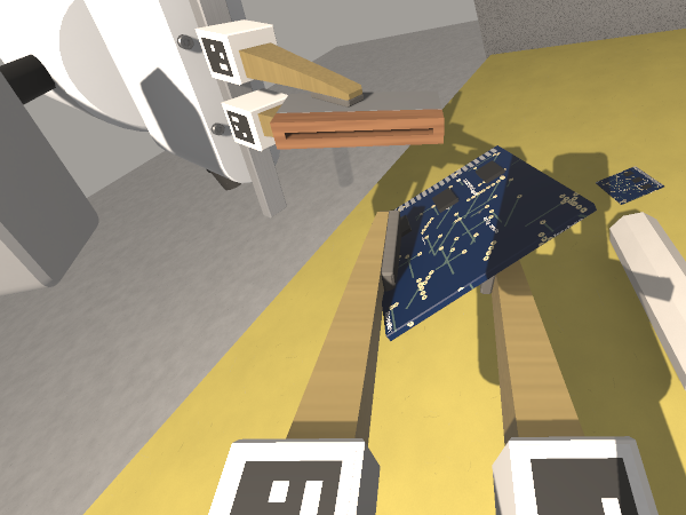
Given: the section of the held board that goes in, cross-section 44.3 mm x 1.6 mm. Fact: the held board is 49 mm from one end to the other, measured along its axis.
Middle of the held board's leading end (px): [436, 186]
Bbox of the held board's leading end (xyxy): [372, 145, 498, 226]
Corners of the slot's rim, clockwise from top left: [284, 132], [433, 128], [433, 134], [285, 139]
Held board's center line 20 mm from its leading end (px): [452, 211]
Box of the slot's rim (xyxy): [284, 128, 433, 139]
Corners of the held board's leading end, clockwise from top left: [372, 222], [496, 145], [498, 149], [375, 226]
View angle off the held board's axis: 22°
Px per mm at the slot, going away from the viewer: 3.0
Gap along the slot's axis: 14.3 mm
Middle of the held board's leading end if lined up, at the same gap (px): [356, 156]
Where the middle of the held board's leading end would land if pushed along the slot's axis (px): [432, 161]
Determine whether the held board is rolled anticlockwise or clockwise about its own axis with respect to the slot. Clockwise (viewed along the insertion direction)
Anticlockwise
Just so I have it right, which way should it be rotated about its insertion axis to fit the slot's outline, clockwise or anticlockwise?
Clockwise
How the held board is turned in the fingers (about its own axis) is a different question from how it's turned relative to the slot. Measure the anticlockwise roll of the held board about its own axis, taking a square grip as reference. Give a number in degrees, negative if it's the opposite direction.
30
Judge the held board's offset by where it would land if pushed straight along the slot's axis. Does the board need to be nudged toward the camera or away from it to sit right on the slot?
Toward it
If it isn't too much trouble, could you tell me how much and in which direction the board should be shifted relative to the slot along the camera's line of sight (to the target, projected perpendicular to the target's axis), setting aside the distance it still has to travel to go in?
9.6 mm toward the camera
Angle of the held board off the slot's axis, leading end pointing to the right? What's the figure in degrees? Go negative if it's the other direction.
-7
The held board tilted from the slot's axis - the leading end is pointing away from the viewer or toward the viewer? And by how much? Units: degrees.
15° away
